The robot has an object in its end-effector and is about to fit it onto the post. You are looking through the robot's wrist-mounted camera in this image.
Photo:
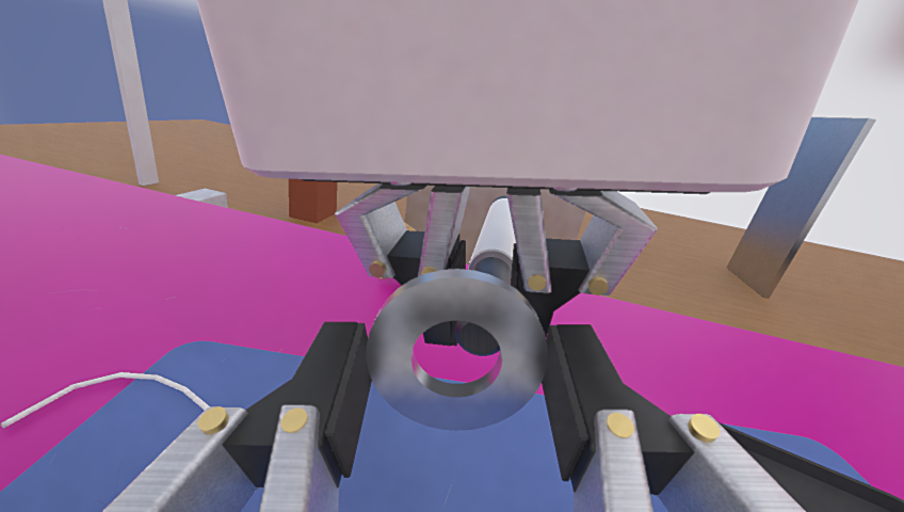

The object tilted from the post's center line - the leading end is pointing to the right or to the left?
left
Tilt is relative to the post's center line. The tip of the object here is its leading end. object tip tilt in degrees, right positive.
-9
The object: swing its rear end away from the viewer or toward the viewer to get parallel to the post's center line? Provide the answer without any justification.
away
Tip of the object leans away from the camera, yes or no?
Yes
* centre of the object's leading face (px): (456, 348)
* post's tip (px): (479, 337)
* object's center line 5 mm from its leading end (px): (456, 359)
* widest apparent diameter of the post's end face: 40 px
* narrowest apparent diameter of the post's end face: 33 px
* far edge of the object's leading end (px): (441, 414)
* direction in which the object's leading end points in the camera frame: [0.02, -0.34, 0.94]
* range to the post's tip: 10.3 cm
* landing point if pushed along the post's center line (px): (460, 334)
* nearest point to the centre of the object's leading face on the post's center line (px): (476, 351)
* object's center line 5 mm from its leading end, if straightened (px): (453, 359)
